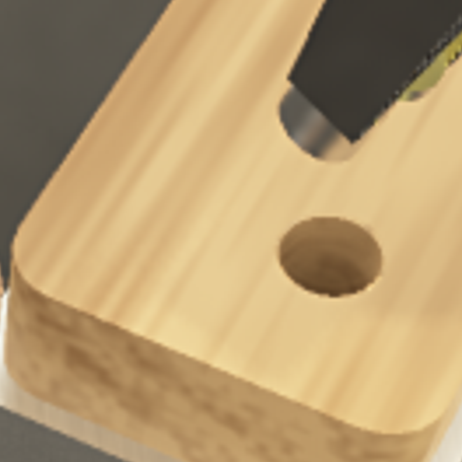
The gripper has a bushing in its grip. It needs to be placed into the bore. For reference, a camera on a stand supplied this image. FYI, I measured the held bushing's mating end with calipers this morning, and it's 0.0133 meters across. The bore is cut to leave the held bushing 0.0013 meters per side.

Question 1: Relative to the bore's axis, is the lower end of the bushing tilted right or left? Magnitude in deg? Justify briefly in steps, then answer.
Lower end at (319, 124)
10 mm back along its center line: (358, 76)
If it were straight, that would be at (334, 70)
The difference has a component of 24.8 px right
At about 7.34 px/mm, that's 24.8 / 7.34 = 3.4 mm
Its rear end leans asin(3.4 / 10) = 20° that way, so its lower end points left
So: 20° left
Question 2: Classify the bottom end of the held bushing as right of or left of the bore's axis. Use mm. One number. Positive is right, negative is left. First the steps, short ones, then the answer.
Lower end at (319, 124), bore at (331, 253)
Gap along the axis ≈ 25.0 mm
Pushed straight in, it lands at (286, 246)
Its miss has a component of 44.7 px left
Scale that way ≈ 6.63 px/mm
Offset = 44.7 / 6.63 = 6.7 mm
So: -6.7
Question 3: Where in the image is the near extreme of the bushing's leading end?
(311, 156)
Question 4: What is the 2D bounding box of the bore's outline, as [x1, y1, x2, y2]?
[278, 214, 383, 294]
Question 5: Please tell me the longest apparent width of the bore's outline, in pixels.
105
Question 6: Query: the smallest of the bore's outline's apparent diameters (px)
79
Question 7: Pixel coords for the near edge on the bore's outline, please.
(320, 292)
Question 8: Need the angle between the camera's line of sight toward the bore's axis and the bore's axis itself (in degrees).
43
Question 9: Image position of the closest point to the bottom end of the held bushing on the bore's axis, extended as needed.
(367, 132)
